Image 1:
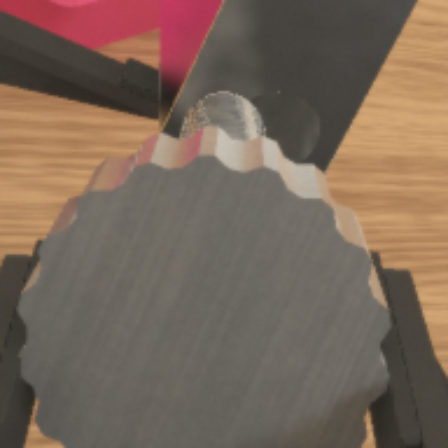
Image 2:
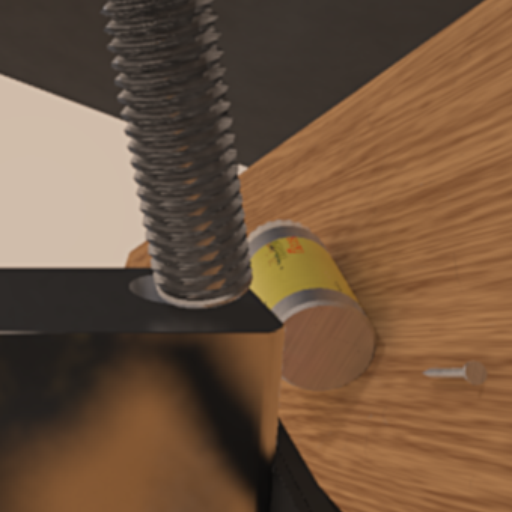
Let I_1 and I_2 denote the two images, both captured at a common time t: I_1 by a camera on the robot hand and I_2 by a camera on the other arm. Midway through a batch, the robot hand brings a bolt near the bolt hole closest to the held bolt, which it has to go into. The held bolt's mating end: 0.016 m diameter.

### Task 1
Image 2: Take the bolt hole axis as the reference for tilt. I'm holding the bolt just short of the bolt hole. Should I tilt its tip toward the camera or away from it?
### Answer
Toward the camera.
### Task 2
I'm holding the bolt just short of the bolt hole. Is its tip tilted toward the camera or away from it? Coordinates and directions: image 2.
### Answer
Away from the camera.
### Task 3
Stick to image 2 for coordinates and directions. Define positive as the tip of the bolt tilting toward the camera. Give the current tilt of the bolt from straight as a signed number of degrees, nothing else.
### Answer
-14
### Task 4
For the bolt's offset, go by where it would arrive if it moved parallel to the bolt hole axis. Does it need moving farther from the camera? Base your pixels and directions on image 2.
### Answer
Yes.
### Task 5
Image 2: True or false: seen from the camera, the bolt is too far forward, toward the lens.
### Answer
True
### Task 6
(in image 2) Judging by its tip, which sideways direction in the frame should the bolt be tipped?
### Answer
Left
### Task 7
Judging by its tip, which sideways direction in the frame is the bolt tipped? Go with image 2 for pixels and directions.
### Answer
Right
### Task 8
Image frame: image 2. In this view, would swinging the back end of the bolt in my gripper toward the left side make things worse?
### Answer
Yes
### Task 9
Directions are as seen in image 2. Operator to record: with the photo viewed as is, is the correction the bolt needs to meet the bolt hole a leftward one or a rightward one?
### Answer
Leftward
